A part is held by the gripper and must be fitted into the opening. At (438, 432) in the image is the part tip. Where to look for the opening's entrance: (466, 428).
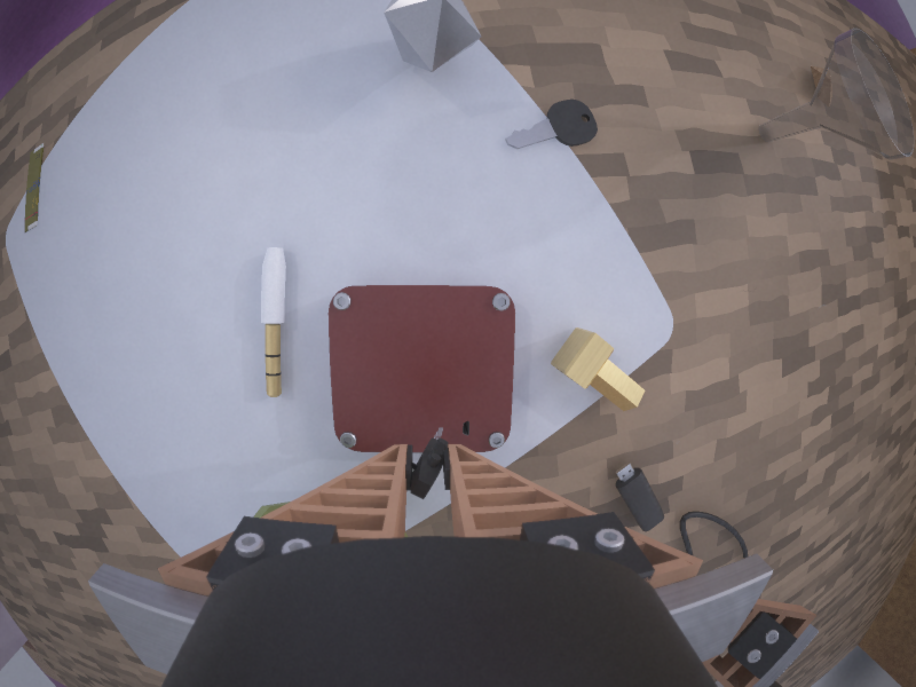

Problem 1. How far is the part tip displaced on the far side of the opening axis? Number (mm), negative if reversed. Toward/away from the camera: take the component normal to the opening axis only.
-2.3
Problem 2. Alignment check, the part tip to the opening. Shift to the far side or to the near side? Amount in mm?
Far side, 2.3 mm
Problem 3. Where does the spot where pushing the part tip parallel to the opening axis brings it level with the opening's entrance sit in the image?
(438, 426)
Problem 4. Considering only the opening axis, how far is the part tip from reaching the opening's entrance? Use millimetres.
5.9 mm
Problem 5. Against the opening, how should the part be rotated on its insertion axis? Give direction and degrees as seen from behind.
Anticlockwise 27°
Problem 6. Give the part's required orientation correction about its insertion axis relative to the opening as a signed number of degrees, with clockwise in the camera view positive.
-27°
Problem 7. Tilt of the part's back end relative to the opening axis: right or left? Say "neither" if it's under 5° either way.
Left
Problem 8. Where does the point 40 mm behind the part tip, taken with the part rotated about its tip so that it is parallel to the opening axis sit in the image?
(442, 488)
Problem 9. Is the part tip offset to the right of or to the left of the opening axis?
Left
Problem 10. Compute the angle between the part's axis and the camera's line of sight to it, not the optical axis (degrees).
23°
